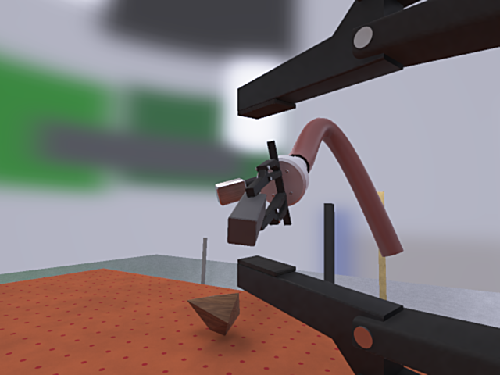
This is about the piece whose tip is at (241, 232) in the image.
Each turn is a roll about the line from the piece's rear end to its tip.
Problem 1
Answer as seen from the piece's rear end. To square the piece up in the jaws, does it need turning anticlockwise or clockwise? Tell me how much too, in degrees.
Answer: 16.3° clockwise
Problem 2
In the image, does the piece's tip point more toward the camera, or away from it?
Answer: toward
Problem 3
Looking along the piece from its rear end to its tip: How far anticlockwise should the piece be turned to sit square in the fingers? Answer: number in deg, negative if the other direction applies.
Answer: -16.3
